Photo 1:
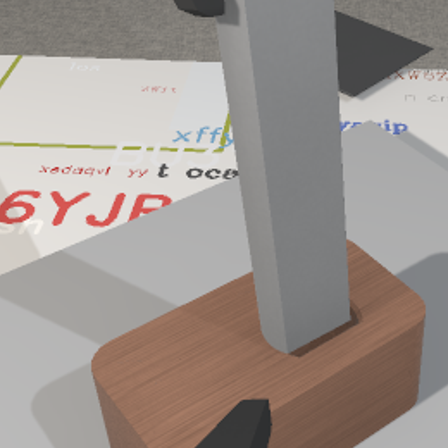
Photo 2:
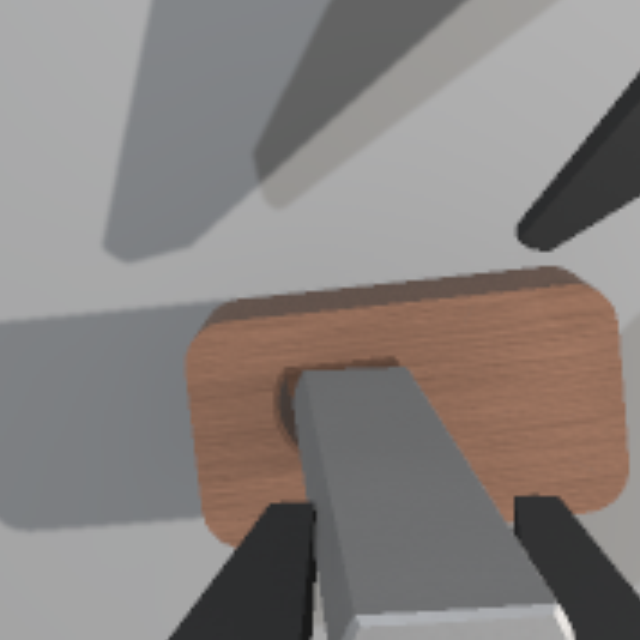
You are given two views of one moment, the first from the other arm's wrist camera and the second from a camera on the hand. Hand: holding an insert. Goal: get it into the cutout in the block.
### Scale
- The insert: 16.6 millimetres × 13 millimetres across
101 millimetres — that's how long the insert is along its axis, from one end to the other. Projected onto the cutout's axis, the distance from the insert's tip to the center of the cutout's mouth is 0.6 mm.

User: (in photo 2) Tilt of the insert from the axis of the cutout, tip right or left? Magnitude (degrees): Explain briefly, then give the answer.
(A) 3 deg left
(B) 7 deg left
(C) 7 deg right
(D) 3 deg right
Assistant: Tip at [355, 403]
50 mm back along its center line: [390, 495]
If it were straight, that would be at [359, 498]
The difference has a component of 30.6 px right
At about 10.04 px/mm, that's 30.6 / 10.04 = 3.0 mm
Its rear end leans asin(3.0 / 50) = 3° that way, so its tip points left
Answer: A

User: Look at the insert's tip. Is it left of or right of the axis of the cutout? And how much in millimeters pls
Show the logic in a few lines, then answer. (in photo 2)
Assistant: Tip at [355, 403], cutout at [342, 403]
Gap along the axis ≈ 0.6 mm
Pushed straight in, it lands at [355, 402]
Its miss has a component of 13.2 px right
Scale that way ≈ 7.52 px/mm
Offset = 13.2 / 7.52 = 1.8 mm
Answer: right, 1.8 mm

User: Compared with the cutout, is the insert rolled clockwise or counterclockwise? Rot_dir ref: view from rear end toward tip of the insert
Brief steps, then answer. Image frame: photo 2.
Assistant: Across its tip, its midline runs from [298, 405] to [413, 400]
Matched to the cutout, that would run from [298, 409] to [412, 396]
So it's rolled about 4° clockwise
Answer: clockwise
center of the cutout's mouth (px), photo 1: [313, 321]
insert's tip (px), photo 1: [305, 323]
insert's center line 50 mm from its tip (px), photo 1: [283, 95]
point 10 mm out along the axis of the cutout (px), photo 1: [312, 282]
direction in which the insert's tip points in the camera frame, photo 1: [0.01, 0.77, 0.64]
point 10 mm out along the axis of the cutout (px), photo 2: [342, 418]
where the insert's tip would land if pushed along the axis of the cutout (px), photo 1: [305, 325]

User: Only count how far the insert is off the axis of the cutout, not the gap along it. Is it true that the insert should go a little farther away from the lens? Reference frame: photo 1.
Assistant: Yes

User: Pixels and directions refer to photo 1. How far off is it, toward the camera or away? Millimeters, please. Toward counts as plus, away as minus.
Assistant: +1.0 mm
